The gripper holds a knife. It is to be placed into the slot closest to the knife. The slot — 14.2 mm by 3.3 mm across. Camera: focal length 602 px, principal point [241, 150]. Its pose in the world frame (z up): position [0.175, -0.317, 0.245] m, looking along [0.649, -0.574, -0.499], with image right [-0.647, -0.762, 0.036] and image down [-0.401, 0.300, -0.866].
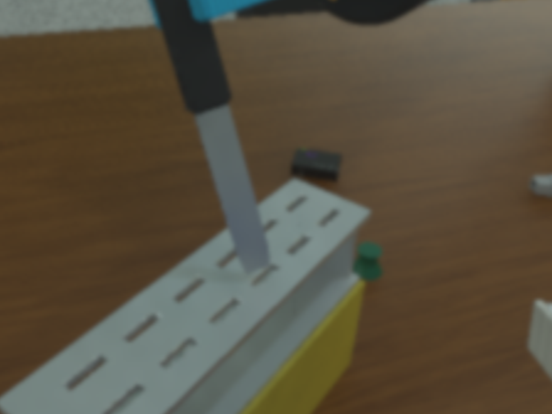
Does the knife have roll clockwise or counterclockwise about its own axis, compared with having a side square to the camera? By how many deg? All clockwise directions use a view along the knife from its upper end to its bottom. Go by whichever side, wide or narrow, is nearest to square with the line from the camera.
Counterclockwise, 14 degrees

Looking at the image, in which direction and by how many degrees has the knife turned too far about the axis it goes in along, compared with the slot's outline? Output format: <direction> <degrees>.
clockwise 30

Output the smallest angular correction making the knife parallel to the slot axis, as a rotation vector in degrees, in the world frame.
[6, -20, 0]

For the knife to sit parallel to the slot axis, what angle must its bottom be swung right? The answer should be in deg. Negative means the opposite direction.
-18

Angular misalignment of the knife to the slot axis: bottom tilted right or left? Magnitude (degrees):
Right, 18 degrees

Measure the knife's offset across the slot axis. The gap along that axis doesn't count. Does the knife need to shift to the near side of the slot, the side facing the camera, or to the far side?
far

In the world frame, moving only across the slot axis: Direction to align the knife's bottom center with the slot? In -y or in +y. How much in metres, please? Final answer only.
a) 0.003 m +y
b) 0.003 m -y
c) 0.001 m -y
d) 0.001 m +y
b

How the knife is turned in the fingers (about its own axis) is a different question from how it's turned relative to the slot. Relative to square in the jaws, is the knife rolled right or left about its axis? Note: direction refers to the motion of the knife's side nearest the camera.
Left

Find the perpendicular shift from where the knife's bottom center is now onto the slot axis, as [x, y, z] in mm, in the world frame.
[-0.2, -3.3, 0.0]

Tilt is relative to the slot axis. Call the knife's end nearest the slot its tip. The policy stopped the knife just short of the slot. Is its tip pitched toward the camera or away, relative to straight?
Its tip is pitched toward the camera.

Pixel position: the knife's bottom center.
[258, 269]

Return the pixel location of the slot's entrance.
[264, 274]

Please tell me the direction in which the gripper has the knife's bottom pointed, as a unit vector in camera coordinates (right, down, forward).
[0.26, 0.92, 0.30]

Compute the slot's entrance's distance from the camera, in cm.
22.6 cm

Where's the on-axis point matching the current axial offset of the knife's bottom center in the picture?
[265, 266]

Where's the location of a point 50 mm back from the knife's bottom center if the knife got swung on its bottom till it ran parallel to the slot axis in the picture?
[266, 149]

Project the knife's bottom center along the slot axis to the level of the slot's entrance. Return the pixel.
[257, 278]

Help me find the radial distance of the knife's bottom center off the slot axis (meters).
0.003 m
